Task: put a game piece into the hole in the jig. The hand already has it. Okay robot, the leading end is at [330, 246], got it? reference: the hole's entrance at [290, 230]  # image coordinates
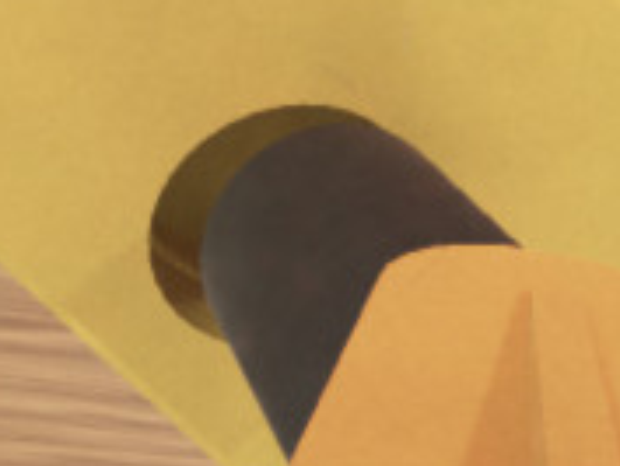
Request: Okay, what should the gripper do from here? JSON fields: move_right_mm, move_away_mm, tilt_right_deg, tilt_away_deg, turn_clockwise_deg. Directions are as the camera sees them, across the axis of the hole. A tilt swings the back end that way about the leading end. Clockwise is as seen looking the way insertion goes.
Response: {"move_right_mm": -2.7, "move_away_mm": -1.7, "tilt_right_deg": -5, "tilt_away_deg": 8, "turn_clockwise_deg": 0}
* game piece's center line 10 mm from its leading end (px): [362, 290]
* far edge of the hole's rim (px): [336, 332]
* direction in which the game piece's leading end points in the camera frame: [-0.37, -0.25, 0.89]
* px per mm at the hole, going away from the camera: 9.2
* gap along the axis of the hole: 2.6 mm
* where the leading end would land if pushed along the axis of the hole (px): [323, 232]
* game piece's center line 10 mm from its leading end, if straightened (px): [358, 308]
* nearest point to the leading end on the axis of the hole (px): [296, 245]
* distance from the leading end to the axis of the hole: 3.1 mm
